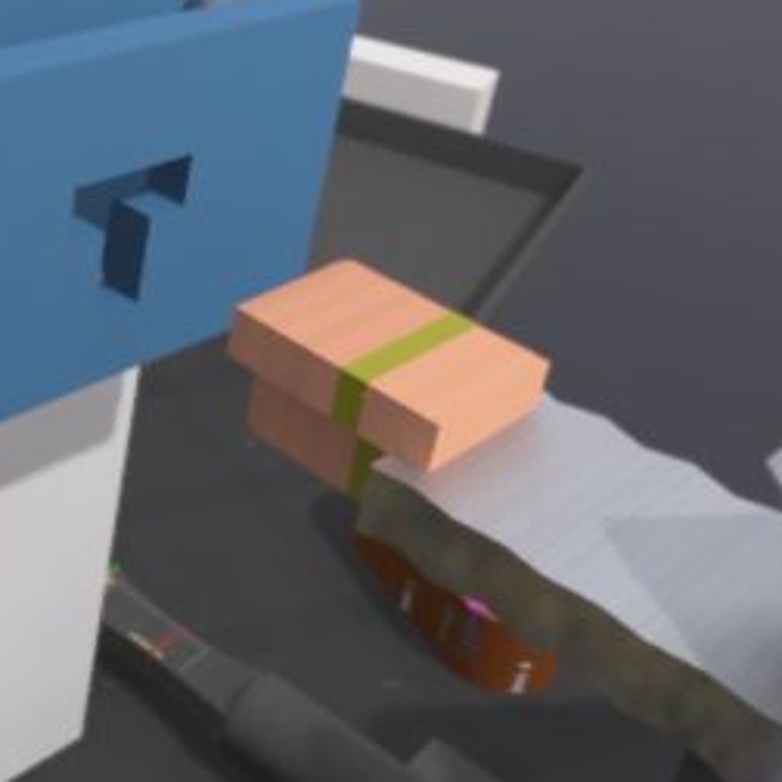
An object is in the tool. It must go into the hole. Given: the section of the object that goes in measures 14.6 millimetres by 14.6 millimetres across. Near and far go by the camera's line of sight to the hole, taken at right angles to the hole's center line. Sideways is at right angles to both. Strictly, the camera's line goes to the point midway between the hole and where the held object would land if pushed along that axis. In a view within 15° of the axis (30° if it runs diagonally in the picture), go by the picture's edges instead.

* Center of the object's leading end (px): (276, 350)
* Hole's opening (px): (125, 243)
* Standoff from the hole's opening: 19.6 mm
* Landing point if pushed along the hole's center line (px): (123, 258)
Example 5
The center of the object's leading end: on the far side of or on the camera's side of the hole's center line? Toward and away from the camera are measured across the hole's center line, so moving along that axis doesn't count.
Far side
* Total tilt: 0°
